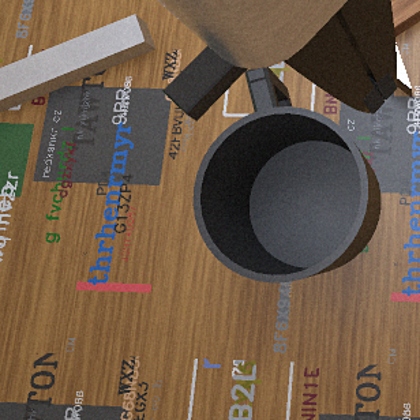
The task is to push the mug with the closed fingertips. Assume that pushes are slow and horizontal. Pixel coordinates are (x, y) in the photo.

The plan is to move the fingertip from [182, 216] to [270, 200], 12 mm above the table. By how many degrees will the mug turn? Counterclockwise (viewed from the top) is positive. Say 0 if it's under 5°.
0
